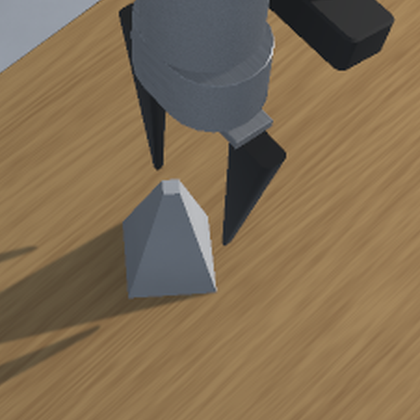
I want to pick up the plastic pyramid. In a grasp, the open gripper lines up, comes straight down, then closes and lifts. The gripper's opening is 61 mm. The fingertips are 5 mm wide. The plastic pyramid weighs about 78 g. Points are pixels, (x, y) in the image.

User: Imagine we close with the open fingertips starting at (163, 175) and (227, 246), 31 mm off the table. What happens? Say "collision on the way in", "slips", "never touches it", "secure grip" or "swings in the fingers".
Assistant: slips
